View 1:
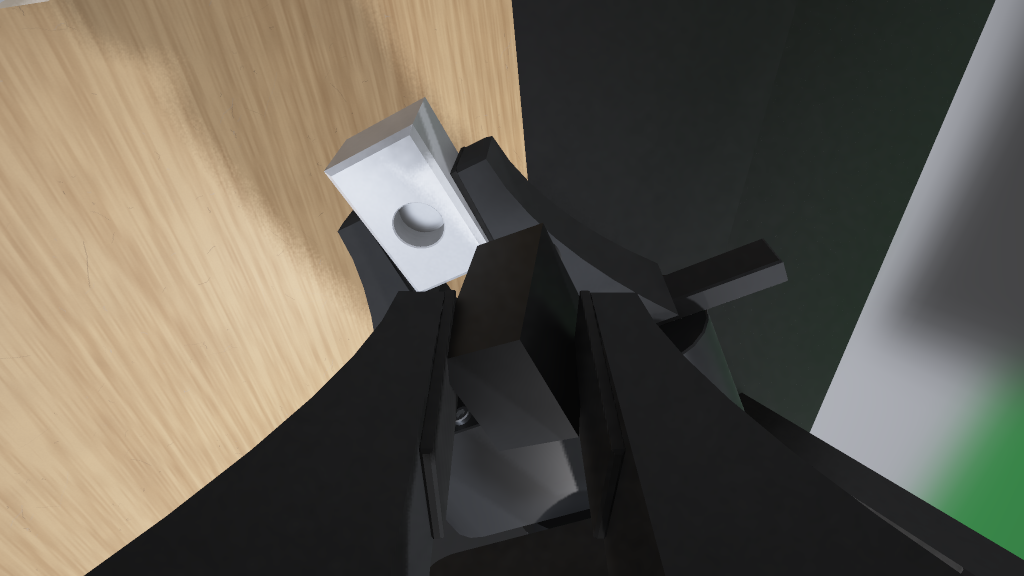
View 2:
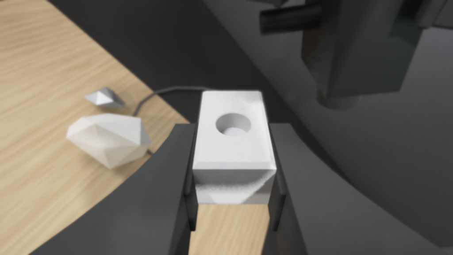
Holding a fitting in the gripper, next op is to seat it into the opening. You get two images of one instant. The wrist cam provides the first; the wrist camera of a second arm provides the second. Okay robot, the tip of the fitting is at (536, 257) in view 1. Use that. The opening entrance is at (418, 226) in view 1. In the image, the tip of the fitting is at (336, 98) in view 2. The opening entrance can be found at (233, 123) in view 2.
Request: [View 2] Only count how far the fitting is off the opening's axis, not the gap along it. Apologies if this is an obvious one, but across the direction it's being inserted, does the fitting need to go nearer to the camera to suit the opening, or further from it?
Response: further
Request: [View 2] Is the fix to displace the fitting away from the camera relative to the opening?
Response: Yes
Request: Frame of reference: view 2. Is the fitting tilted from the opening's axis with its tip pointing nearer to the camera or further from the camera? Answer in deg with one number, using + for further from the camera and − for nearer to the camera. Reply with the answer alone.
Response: -1
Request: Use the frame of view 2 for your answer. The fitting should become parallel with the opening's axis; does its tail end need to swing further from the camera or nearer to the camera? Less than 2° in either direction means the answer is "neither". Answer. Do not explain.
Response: neither
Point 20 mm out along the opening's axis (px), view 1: (401, 286)
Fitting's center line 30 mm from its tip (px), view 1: (511, 386)
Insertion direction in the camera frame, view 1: [0.00, -0.60, 0.80]
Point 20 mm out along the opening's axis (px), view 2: (235, 55)
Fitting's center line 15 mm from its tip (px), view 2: (351, 23)
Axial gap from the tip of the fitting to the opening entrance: 0.014 m
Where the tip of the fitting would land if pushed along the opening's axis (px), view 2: (318, 145)
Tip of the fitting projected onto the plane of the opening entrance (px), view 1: (534, 217)
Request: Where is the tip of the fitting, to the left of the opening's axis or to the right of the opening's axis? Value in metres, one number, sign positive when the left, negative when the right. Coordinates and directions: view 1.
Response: -0.022
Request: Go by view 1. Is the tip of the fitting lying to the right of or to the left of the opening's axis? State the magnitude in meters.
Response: Right, 0.022 m
